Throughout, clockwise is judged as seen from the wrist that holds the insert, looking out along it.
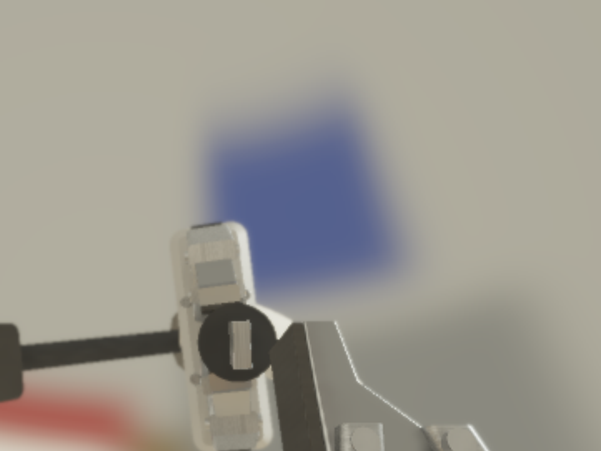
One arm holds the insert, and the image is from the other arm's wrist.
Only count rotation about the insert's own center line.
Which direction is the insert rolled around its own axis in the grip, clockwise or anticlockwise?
anticlockwise
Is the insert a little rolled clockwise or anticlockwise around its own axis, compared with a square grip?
anticlockwise
